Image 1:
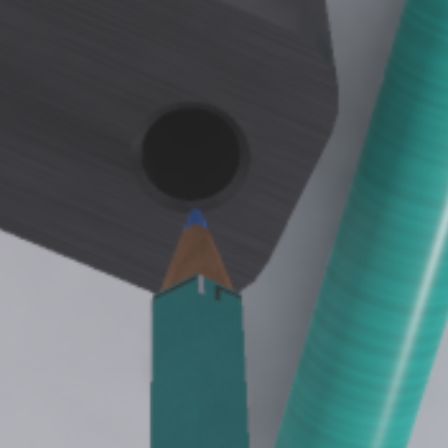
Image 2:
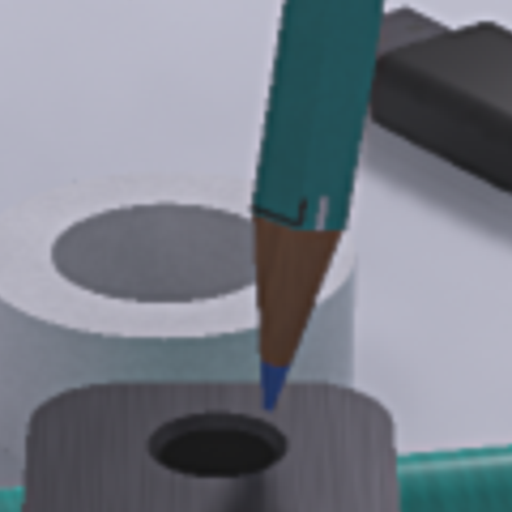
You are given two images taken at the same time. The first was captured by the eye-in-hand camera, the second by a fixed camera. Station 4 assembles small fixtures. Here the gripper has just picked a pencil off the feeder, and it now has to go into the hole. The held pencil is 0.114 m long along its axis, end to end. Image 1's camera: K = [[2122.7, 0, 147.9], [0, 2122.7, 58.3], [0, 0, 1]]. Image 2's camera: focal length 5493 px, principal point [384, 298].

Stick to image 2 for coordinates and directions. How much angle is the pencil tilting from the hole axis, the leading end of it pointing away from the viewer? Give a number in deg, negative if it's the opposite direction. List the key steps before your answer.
If it were straight, the pencil would be seen about 63° from end-on
It's seen about 68° from end-on
Its tail end leans 68 - 63 = 5° away from the viewer, so its leading end points toward the viewer
=> -5
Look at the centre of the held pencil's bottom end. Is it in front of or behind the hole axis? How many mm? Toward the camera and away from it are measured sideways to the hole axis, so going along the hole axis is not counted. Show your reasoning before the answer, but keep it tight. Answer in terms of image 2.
Image 2: leading end at [268, 408], hole at [217, 444]
Image 1: leading end at [195, 212], hole at [190, 158]
Let g be the gap along the axis, d the offset away from image 2's camera, and s the offset to the right in image 2
s ≈ 4.2 mm
In image 2 it looks 3.0 mm out along the axis: 0.88 g + 0.47 d = 3.0
In image 1 it looks 0.8 mm across the axis (right is positive): 0.93 d - 0.36 s = 0.8
Solving: g = 2.1 mm, d = 2.5 mm
=> behind, 2.5 mm
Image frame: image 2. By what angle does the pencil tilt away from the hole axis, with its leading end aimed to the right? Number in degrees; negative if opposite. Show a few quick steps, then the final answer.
Leading end at [268, 408]
30 mm back along its center line: [322, 72]
If it were straight, that would be at [268, 81]
The difference has a component of 55.0 px to the right
At about 12.25 px/mm, that's 55.0 / 12.25 = 4.5 mm
Its tail end leans asin(4.5 / 30) = 9° that way, so its leading end points to the left
=> -9
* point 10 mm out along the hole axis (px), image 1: [188, 195]
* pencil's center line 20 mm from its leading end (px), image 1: [197, 331]
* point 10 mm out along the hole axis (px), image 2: [217, 338]
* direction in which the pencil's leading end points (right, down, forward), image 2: [-0.16, 0.92, 0.35]
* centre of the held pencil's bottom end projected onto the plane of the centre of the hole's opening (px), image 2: [268, 430]
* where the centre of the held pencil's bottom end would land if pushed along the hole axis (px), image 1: [195, 204]
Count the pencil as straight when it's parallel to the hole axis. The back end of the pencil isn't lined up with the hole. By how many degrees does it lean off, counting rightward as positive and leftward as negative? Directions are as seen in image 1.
+2°
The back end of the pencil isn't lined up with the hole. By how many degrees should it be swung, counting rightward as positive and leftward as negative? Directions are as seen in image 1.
-2°
